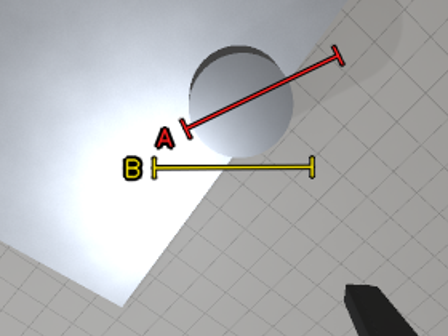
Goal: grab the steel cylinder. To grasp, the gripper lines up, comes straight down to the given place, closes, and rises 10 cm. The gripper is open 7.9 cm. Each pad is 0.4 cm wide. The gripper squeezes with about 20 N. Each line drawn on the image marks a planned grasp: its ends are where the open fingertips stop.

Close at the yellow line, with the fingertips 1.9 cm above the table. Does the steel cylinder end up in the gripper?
No.
